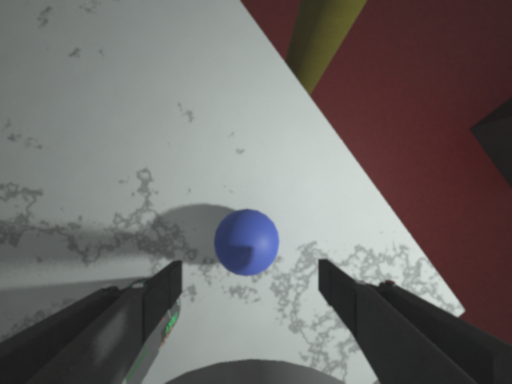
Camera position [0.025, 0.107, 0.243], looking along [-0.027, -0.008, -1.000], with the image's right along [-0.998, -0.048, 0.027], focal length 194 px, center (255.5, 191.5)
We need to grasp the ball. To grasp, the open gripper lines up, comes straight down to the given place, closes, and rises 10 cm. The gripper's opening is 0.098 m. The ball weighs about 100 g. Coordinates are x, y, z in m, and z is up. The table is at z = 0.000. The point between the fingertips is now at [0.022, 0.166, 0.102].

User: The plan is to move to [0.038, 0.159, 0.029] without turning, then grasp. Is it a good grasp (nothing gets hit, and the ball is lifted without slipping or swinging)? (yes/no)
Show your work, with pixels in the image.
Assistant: Open fingertips: [192, 240] and [281, 239]
Their height above the table: 0.029 m
Way in: clear.
The fingers overlap it by 0.040 m from their tips.
Width at the pads: 0.069 m
Once gripped, the pads press on it head-on.
Weight: about 100 g
Center of mass: [246, 240], 0.000 m horizontally from the middle of where it's gripped
The pads can hold that.
Answer: yes
